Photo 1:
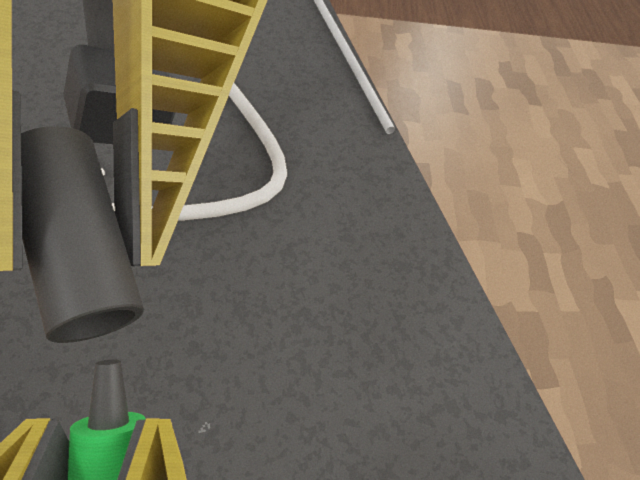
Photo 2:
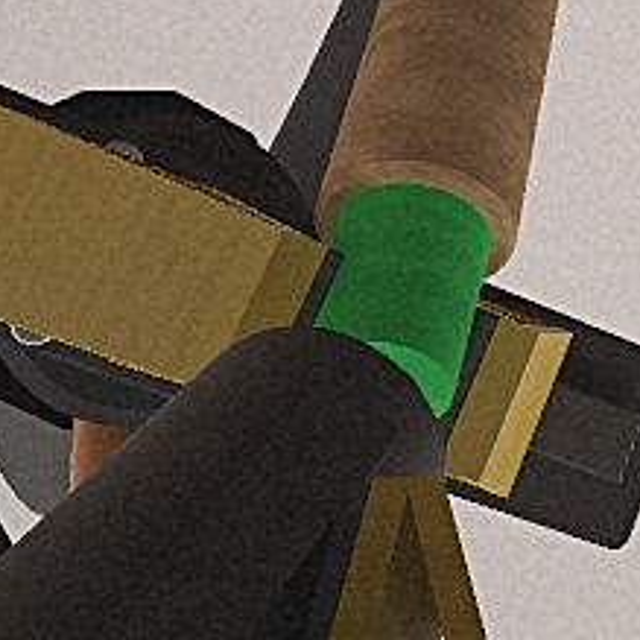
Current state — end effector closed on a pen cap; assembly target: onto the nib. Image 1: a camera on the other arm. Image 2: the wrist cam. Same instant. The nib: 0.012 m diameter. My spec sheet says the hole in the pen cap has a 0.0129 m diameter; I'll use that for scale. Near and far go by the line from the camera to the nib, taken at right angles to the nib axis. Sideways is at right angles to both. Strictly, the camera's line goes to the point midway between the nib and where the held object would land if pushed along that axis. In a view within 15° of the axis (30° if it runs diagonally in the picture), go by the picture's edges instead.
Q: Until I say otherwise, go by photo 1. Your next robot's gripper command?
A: Tilt the pen cap's tail end 13° to the right and 25° nearer to the camera, pivoting on its leading end. Move the pen cap 2 mm to the right and 13 mm nearer to the camera. Then push it straight on.
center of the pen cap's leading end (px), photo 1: (97, 325)
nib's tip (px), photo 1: (108, 362)
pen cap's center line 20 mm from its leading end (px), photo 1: (70, 225)
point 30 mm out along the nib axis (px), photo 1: (107, 166)
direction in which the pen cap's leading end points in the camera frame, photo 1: [0.38, 0.88, -0.29]
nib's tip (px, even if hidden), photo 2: (348, 507)
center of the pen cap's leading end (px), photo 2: (316, 449)
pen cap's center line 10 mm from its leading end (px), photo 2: (234, 548)
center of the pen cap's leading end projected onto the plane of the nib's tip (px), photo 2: (331, 394)
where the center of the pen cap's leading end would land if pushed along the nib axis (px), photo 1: (97, 347)
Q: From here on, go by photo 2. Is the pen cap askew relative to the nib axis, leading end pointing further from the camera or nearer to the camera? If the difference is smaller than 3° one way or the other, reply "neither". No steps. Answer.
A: further
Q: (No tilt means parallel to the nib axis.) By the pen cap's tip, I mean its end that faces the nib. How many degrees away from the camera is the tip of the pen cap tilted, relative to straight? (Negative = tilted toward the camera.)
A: 24°
